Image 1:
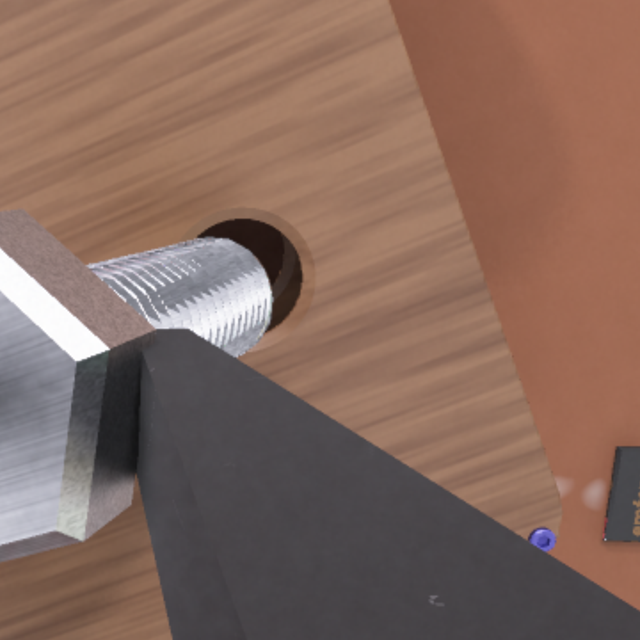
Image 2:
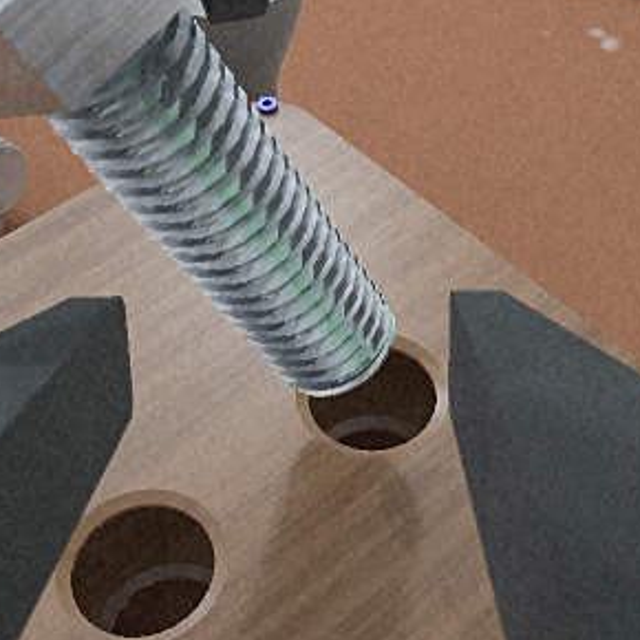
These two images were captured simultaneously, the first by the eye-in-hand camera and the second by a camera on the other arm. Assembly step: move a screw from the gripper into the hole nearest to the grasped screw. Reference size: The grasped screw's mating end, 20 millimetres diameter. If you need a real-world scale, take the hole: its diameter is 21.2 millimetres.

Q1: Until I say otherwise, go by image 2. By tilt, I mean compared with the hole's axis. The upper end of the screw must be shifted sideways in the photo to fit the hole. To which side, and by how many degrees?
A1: Right, 22°
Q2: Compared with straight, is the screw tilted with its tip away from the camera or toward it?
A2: It's tilted with its tip away from the camera.
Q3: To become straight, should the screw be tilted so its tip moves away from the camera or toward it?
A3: It should be tilted so its tip moves toward the camera.
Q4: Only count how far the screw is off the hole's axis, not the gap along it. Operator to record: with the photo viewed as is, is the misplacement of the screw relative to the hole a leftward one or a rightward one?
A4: Leftward
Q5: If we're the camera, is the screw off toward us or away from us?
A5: toward us
